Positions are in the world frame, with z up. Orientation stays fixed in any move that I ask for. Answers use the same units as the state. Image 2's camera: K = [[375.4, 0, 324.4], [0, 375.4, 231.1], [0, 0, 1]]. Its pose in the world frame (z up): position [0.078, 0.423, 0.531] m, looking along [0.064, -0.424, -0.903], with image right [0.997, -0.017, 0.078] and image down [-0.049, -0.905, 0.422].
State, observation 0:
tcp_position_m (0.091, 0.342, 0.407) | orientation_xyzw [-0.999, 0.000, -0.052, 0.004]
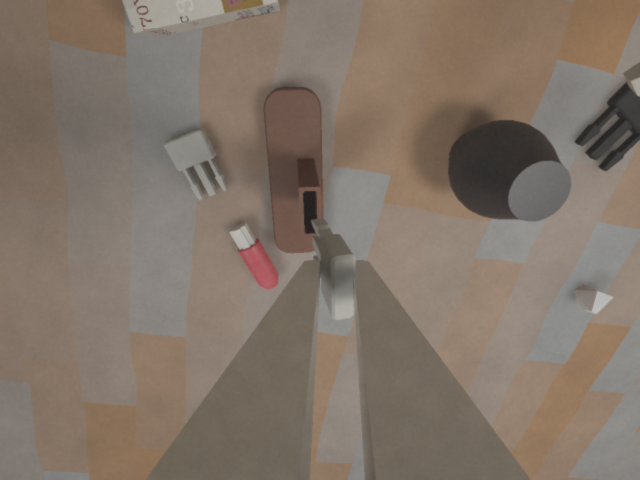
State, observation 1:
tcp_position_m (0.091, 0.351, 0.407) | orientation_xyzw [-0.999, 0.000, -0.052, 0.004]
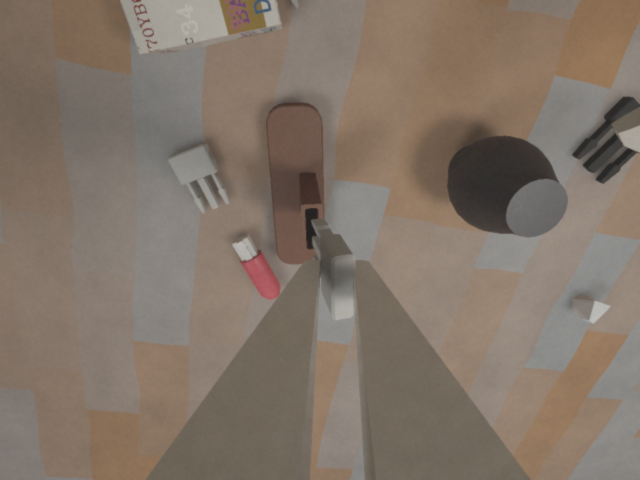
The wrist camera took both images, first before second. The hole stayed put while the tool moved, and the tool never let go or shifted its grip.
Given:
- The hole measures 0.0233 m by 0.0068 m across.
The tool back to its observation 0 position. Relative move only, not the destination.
(0.000, -0.009, 0.000)
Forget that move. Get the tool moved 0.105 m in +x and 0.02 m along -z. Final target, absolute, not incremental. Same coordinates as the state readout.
(0.196, 0.351, 0.387)
